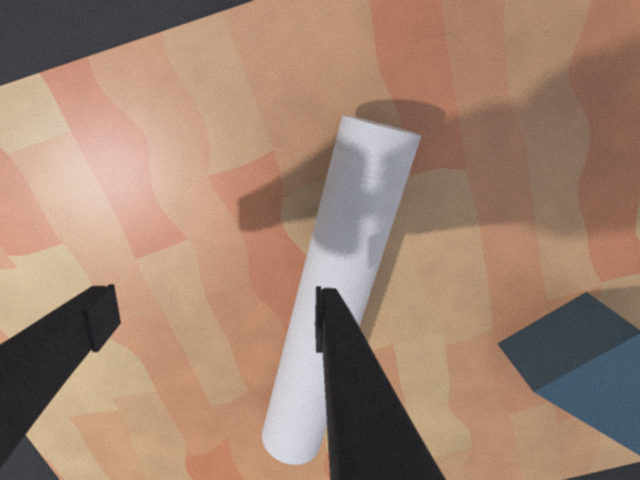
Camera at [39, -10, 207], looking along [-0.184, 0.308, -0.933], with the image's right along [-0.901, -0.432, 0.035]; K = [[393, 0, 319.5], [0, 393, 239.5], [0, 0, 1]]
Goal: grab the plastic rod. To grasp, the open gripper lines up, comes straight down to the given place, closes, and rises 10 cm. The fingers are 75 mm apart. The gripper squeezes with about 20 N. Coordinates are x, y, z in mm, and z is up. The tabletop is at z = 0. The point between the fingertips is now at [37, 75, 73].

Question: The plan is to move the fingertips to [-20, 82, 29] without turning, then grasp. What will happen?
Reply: It slips out of the fingers as they lift.
